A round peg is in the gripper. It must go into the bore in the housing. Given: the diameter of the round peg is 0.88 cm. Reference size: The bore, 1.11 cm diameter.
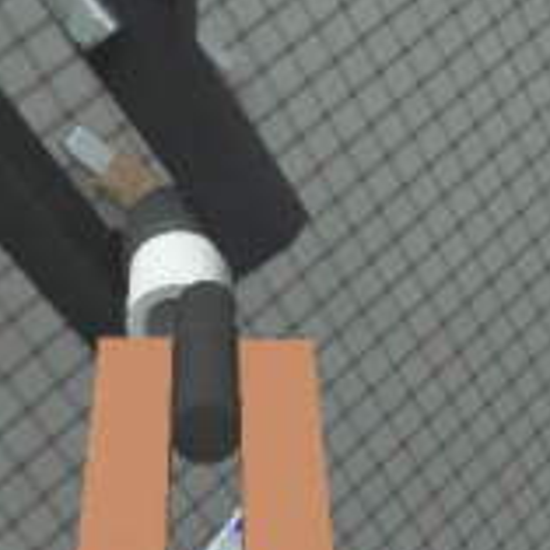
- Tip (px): (206, 306)
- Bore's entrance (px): (179, 325)
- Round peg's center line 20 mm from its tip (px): (205, 375)
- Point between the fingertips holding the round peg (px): (205, 363)
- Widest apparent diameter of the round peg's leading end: 60 px
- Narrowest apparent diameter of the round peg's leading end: 53 px
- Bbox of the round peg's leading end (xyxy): [176, 279, 236, 333]
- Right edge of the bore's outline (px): (215, 325)
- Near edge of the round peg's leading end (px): (207, 279)
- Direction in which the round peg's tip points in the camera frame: [0.01, -0.52, 0.85]
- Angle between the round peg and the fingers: 12°
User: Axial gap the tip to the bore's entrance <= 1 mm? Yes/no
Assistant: No
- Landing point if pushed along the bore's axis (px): (206, 288)
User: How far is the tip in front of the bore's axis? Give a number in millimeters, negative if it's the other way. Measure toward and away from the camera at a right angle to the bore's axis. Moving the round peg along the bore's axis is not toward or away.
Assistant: 7.3
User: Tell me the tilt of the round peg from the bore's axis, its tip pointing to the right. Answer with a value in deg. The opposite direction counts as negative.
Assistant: 0
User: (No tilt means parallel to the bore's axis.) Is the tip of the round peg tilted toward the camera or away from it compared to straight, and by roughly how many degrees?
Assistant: Away from the camera, 12°
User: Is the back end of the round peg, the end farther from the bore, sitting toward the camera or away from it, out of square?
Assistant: Toward the camera
